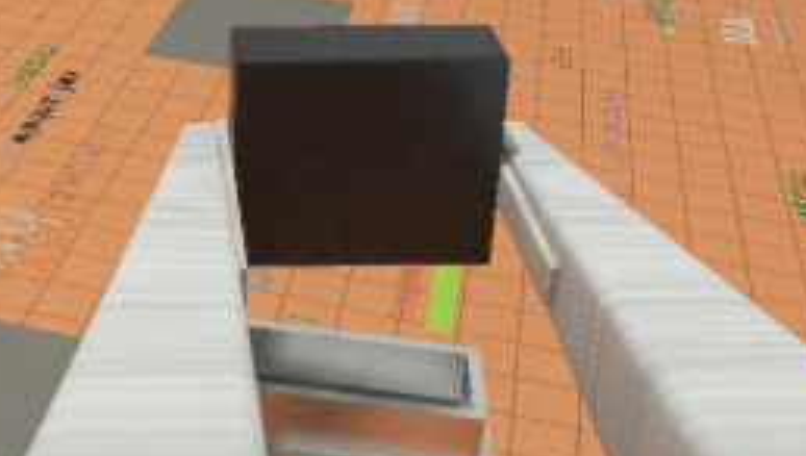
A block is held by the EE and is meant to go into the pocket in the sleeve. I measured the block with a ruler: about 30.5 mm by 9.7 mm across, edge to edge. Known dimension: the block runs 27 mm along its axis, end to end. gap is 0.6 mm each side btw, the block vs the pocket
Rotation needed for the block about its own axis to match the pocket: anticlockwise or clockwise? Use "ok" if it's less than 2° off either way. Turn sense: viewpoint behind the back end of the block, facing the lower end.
clockwise

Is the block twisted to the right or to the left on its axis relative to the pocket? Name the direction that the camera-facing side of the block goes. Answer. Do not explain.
right

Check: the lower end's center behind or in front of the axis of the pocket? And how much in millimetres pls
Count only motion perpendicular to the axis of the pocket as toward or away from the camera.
behind, 7.4 mm

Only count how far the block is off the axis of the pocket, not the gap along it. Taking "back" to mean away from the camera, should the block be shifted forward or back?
forward

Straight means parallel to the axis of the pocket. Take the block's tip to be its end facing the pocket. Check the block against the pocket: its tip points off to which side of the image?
Right

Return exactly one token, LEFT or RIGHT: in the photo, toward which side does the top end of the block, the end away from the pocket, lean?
LEFT
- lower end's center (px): (354, 246)
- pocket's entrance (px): (336, 363)
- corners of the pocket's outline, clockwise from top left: (208, 320), (467, 354), (473, 410), (199, 373)
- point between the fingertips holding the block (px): (350, 137)
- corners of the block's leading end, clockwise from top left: (229, 228), (469, 226), (485, 265), (234, 267)
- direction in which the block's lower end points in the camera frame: [0.01, 0.92, 0.40]
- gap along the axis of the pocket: 12.1 mm
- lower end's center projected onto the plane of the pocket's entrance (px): (343, 329)
